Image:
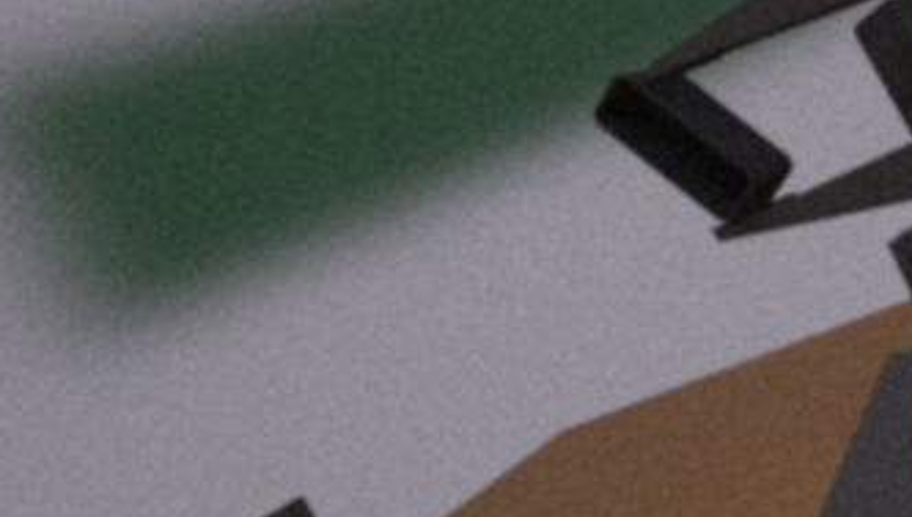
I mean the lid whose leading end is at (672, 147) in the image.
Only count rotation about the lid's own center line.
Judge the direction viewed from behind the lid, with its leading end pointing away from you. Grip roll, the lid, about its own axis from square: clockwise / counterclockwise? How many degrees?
clockwise, 29 degrees

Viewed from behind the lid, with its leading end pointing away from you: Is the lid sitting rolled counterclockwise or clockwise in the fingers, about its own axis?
clockwise
